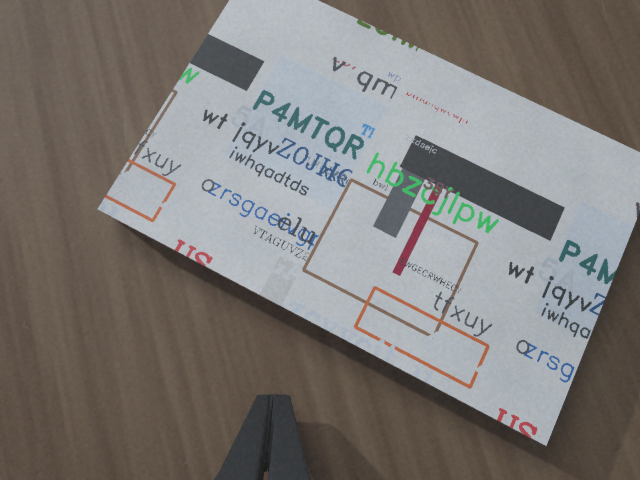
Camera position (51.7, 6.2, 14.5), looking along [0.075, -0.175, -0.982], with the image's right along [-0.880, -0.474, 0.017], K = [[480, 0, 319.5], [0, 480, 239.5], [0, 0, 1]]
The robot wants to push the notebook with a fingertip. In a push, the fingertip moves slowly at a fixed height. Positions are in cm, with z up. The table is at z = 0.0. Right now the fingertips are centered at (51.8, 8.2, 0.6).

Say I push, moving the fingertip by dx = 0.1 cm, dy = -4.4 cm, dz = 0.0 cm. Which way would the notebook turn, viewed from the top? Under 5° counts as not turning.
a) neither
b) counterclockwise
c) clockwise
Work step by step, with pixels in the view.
The push goes from (273, 398) to (343, 257).
In the view, it goes mostly up.
The center of mass is at (381, 190).
The push's line passes through the center of mass.
Pushing up, through the center of mass, slides it with almost no turn.
Answer: a

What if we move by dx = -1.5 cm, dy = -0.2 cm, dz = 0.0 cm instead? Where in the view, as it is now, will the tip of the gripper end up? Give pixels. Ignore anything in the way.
(324, 417)

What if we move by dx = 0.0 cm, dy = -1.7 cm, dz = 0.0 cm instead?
(303, 342)
